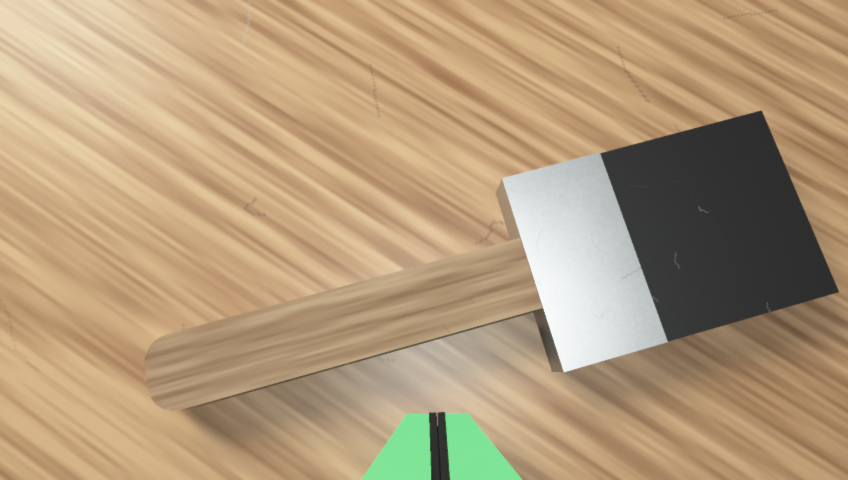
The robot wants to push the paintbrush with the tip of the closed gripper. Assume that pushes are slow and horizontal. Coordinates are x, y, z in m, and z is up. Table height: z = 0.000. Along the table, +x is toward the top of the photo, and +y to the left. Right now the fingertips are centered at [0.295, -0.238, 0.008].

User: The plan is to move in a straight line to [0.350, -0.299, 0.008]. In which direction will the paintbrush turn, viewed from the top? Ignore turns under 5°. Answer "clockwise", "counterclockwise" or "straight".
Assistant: counterclockwise
